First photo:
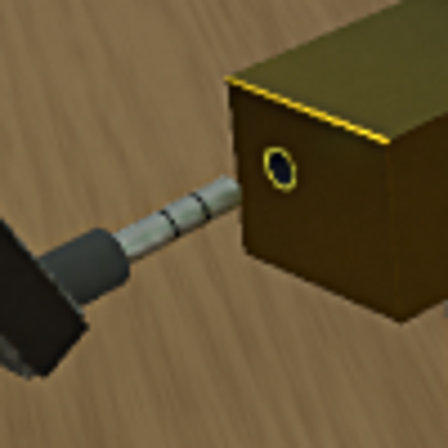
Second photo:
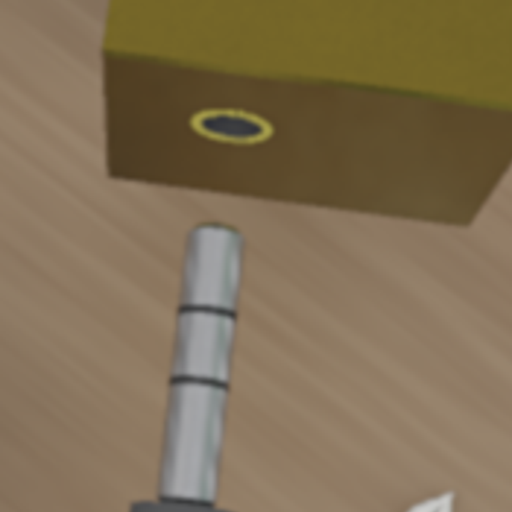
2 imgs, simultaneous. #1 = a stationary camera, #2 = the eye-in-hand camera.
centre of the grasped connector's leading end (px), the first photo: (234, 190)
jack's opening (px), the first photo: (280, 168)
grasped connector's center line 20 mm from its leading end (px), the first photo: (151, 233)
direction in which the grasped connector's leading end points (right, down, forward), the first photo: [0.61, -0.35, 0.71]
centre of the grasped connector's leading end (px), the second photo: (216, 228)
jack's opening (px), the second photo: (231, 126)
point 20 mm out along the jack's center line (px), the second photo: (205, 306)
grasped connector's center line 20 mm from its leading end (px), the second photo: (195, 414)
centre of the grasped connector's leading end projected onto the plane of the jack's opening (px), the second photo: (231, 126)
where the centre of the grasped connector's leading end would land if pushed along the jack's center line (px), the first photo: (280, 168)
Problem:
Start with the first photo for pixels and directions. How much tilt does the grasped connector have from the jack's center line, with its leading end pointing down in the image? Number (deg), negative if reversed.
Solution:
-2.2
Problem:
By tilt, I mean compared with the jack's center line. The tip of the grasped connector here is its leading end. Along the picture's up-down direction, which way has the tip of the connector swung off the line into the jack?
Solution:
Upward
